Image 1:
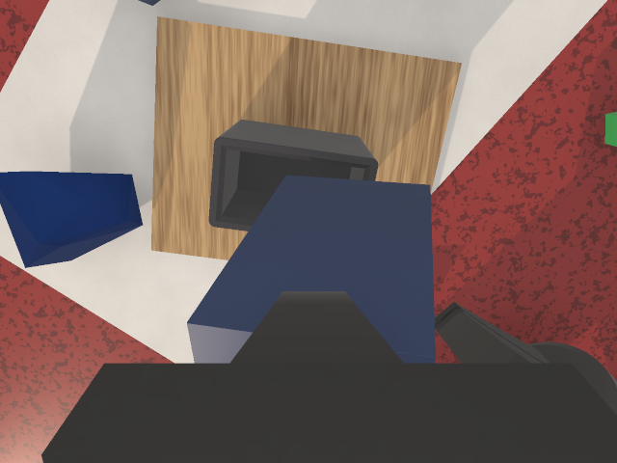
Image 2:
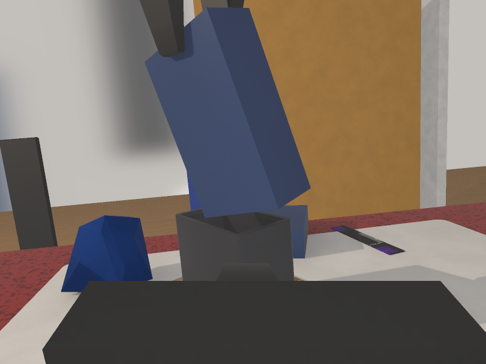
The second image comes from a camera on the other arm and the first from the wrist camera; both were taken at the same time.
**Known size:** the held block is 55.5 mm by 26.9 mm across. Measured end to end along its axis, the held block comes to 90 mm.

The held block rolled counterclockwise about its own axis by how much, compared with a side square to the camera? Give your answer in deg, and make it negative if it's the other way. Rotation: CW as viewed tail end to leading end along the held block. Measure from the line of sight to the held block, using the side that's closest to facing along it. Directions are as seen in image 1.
12
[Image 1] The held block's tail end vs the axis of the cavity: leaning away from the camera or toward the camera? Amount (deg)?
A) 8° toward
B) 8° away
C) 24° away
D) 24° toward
B
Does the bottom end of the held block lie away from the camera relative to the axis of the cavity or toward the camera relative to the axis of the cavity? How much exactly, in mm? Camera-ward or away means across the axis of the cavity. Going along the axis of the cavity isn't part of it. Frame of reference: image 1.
Away, 6.8 mm
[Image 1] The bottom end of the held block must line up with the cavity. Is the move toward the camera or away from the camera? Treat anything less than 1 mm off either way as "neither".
Toward
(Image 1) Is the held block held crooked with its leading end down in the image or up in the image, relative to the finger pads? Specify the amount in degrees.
Up, 9°
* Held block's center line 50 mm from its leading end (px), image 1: (334, 283)
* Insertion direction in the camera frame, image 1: [0.00, -0.34, 0.94]
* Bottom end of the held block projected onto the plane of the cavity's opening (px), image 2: (256, 224)
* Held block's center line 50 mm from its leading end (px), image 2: (221, 113)
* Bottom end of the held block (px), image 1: (355, 210)
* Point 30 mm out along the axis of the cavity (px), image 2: (224, 166)
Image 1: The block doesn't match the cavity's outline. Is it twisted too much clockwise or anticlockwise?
anticlockwise
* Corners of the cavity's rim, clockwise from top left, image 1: (225, 150), (365, 169), (353, 234), (220, 217)
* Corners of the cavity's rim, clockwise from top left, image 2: (184, 214), (221, 204), (280, 219), (238, 232)
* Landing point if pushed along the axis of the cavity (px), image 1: (352, 203)
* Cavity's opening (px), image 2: (228, 216)
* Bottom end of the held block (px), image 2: (254, 204)
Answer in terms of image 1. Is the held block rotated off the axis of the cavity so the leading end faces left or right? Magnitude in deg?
Right, 13°
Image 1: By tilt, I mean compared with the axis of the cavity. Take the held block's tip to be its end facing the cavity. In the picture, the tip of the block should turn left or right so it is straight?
left
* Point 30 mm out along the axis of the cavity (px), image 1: (288, 215)
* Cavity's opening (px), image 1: (291, 193)
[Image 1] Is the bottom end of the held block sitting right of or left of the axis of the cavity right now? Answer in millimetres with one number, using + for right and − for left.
25.0
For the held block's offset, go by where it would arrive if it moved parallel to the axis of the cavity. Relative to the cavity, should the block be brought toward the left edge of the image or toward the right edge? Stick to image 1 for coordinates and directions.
It should be brought toward the left edge.
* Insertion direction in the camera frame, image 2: [0.08, 0.98, 0.16]
